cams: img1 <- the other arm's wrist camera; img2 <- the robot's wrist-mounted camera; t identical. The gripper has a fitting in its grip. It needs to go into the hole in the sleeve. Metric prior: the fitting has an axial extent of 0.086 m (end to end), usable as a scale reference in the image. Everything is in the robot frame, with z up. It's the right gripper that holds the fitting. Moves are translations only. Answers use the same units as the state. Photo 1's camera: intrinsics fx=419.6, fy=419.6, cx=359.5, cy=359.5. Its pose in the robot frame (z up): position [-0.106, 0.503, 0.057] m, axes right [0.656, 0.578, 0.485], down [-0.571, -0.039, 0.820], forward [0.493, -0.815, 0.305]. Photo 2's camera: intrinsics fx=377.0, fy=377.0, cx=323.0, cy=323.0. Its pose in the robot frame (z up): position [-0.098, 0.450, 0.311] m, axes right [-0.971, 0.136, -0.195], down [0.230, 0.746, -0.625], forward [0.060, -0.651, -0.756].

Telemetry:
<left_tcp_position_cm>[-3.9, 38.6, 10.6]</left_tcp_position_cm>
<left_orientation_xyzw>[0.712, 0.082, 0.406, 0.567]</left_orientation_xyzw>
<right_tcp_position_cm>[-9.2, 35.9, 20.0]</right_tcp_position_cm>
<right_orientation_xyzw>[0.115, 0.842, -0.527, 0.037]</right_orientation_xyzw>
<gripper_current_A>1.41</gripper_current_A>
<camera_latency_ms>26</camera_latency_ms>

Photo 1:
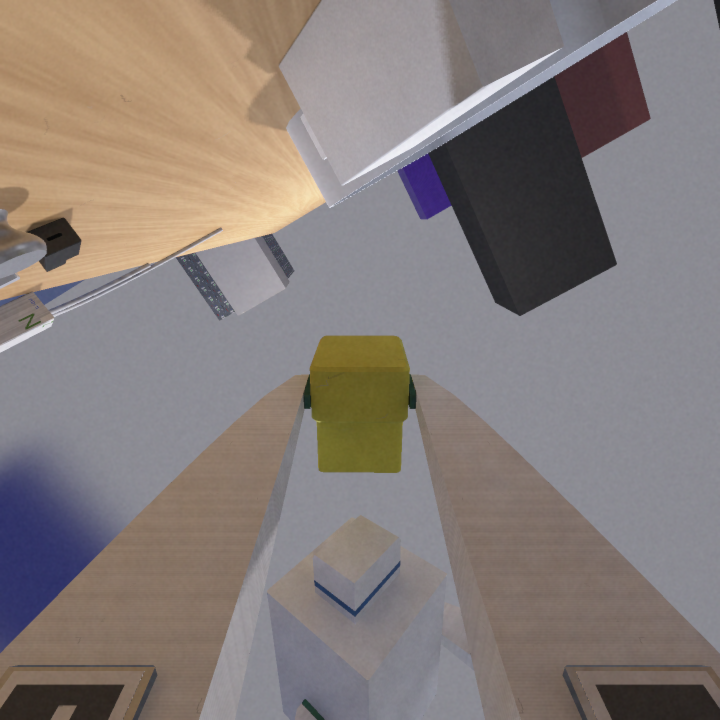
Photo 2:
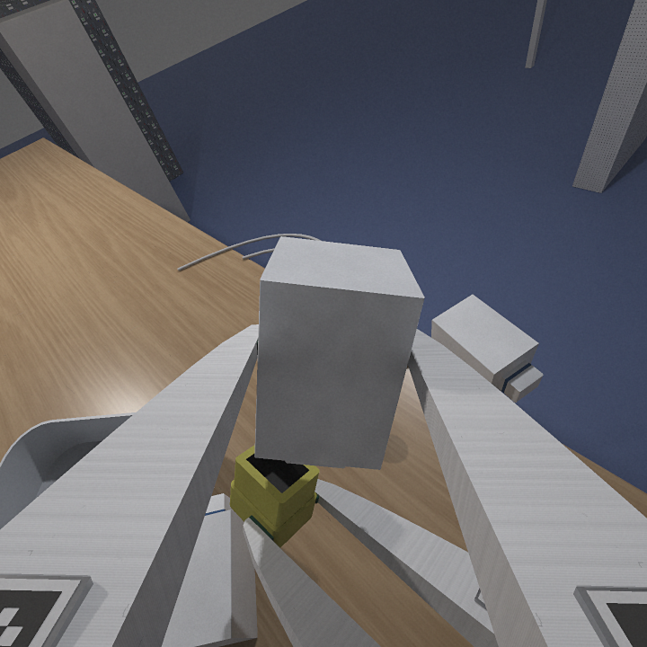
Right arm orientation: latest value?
[0.115, 0.842, -0.527, 0.037]
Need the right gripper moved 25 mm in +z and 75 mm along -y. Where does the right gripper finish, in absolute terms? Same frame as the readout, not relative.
[-9.2, 28.4, 22.5]
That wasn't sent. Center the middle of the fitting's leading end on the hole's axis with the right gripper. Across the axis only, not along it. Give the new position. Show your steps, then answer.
Now at [-9.2, 35.9, 20.0]
Move by [1.3, -1.5, 0.1]
x: -9.2 + 1.3 = -7.9
y: 35.9 - 1.5 = 34.4
z: 20.0 + 0.1 = 20.1
Answer: [-7.9, 34.4, 20.1]
